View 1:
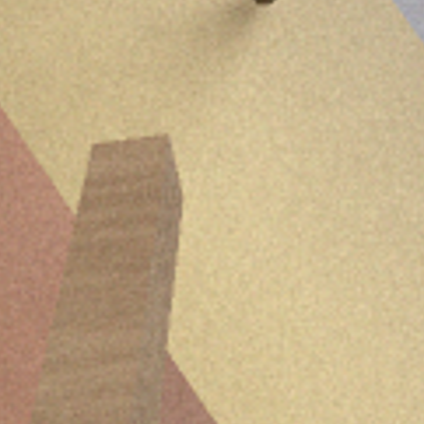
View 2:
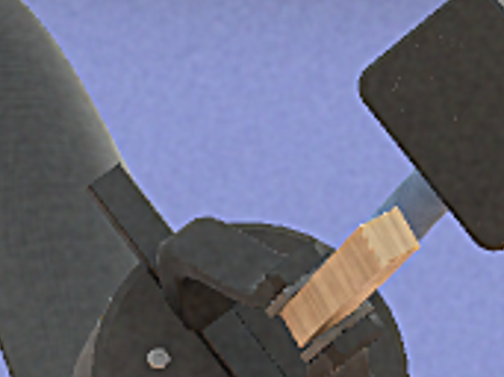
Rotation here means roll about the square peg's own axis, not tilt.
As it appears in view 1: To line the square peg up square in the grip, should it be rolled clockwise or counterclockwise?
clockwise
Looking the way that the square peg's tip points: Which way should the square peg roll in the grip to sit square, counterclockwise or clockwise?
clockwise
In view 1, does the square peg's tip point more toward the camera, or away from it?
away
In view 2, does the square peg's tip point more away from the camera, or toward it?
toward
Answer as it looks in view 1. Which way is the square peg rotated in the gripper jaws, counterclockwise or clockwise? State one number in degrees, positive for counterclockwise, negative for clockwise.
9
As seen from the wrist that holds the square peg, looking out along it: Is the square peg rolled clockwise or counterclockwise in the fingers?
counterclockwise
